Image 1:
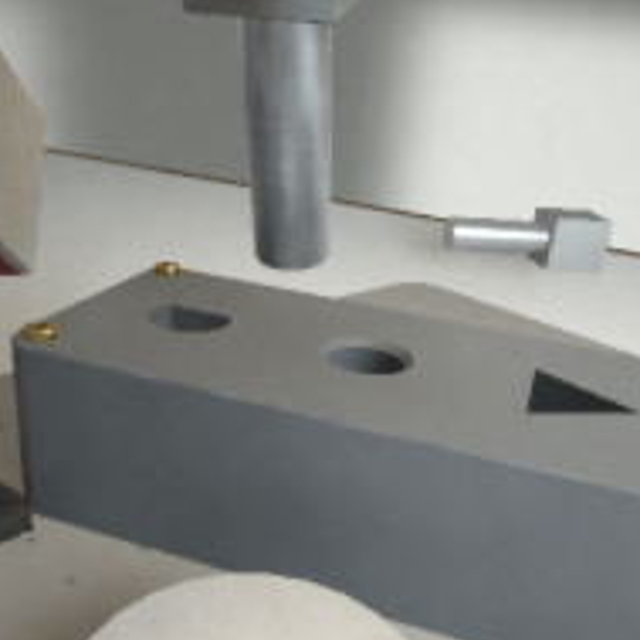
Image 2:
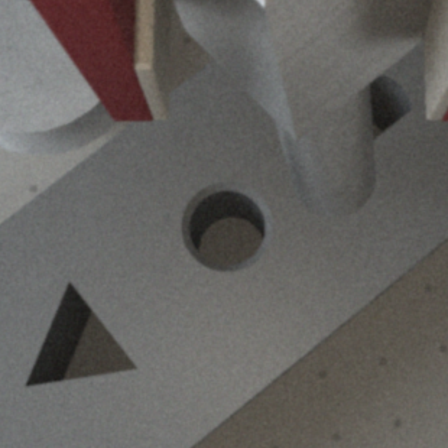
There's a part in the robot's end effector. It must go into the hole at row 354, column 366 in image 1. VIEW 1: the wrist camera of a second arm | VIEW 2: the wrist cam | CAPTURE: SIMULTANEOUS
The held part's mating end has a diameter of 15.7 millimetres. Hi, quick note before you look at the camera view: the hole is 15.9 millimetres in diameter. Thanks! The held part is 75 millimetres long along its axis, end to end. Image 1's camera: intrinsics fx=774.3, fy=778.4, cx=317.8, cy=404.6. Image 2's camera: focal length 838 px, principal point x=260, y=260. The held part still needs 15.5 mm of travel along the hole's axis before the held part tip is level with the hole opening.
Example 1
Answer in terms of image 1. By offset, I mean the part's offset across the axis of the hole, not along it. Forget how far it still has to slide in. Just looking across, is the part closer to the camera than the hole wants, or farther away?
farther away
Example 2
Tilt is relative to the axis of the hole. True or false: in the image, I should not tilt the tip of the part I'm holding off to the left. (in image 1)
False
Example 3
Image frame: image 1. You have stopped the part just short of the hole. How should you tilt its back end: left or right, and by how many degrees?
Right, 5°
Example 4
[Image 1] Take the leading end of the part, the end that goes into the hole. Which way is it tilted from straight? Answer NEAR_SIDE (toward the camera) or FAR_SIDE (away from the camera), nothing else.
FAR_SIDE
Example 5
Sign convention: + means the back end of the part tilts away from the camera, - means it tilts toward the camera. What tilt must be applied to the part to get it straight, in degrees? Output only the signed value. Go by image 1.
+15
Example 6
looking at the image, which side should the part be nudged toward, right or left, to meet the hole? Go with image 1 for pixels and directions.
right
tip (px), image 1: x=292, y=251
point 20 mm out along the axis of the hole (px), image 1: x=379, y=255
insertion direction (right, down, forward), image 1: [-0.09, 0.90, 0.44]
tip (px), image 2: x=334, y=179
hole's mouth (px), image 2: x=227, y=226
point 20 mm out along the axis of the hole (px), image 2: x=222, y=206
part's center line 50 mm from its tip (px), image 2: x=306, y=15
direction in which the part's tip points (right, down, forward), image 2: [0.16, 0.35, 0.92]
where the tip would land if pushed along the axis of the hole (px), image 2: x=327, y=197
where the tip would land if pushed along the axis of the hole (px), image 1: x=286, y=322
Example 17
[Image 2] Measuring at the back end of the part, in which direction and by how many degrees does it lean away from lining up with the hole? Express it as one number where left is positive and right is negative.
+9°
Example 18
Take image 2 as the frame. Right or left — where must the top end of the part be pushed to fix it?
It must be pushed to the right.
